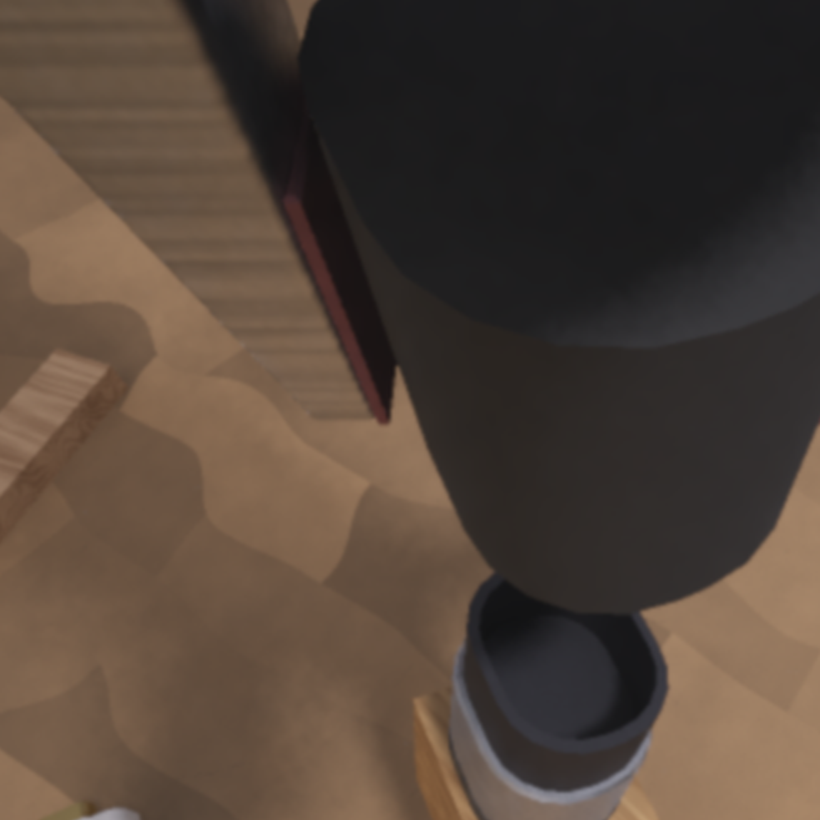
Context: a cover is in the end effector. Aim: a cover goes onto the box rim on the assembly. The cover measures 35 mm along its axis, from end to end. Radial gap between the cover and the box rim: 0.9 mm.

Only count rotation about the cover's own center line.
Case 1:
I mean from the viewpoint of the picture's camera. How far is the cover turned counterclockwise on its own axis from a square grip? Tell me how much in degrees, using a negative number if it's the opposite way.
25.0
